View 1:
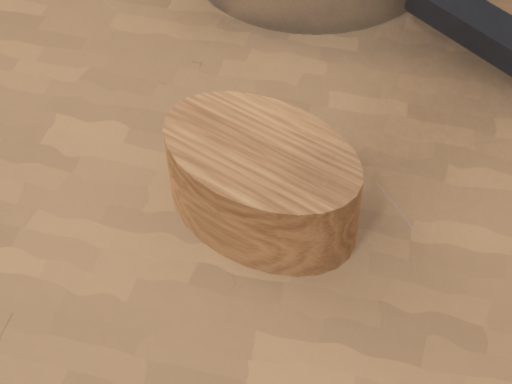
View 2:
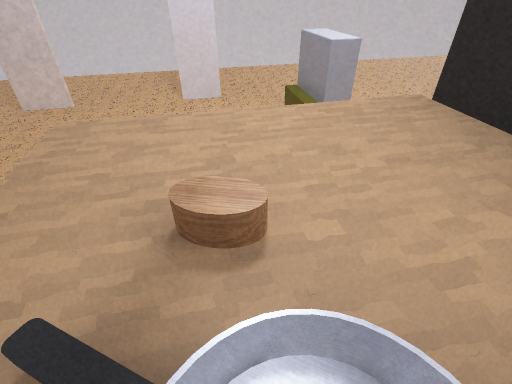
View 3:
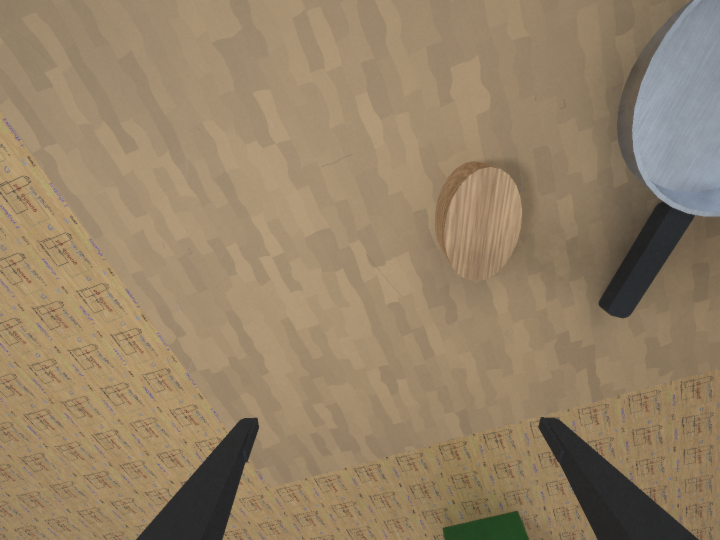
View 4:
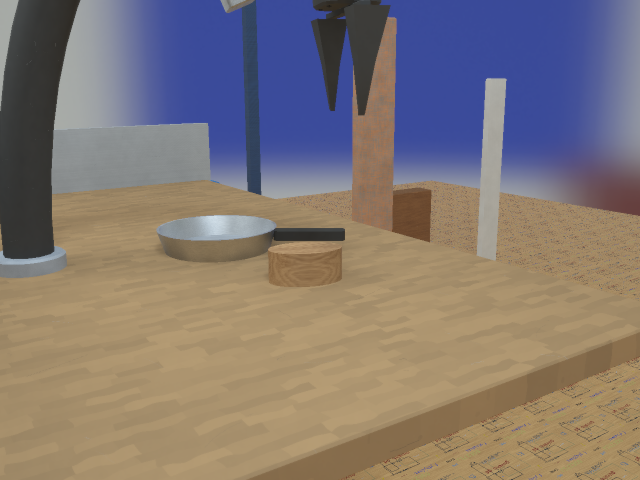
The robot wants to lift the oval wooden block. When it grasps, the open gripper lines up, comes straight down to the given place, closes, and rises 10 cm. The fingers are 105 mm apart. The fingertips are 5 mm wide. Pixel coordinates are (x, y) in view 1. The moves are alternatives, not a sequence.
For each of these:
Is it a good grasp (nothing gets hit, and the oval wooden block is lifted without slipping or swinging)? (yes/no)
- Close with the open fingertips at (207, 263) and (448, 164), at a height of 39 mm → no
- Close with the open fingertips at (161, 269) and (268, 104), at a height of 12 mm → yes
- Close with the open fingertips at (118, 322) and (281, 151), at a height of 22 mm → no
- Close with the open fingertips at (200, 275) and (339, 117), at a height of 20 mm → yes
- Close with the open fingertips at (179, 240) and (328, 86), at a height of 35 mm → yes
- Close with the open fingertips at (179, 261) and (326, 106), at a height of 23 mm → yes
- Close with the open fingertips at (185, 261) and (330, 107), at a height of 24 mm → yes
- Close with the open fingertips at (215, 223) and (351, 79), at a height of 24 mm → yes
